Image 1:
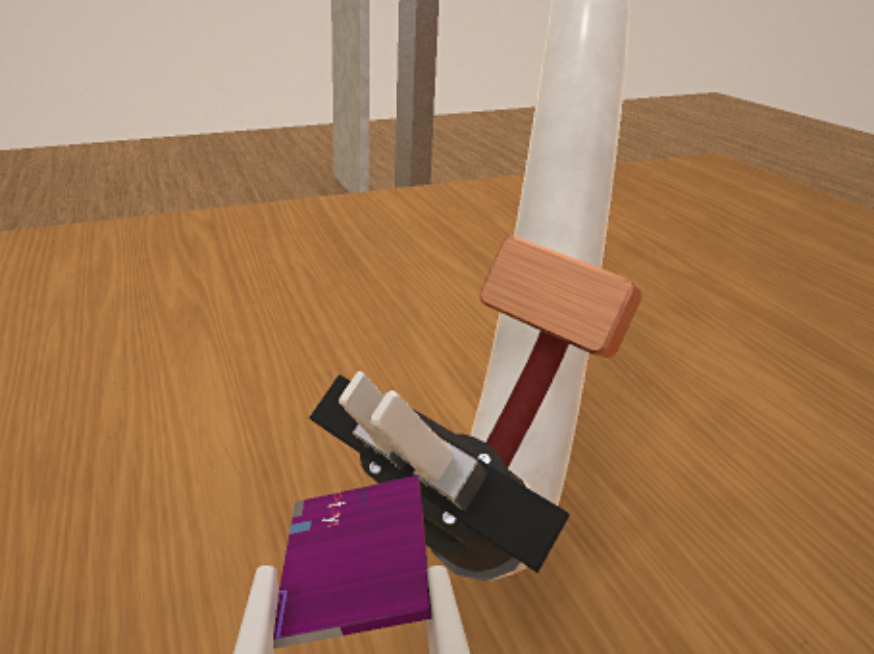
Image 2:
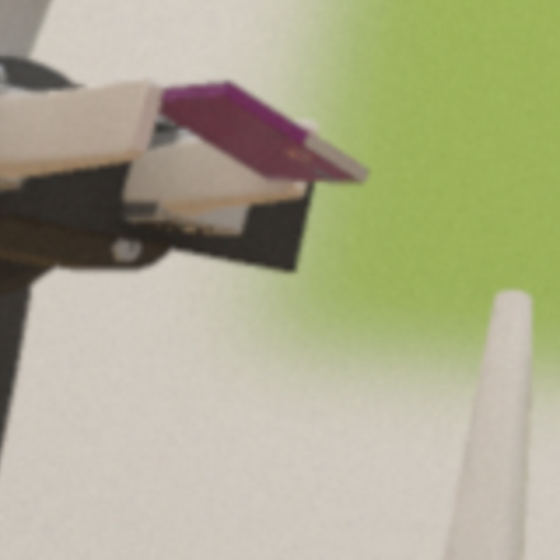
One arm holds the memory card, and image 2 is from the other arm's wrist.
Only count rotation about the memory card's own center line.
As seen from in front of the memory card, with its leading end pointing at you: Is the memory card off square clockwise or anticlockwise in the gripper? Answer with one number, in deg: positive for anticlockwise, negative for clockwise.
-16
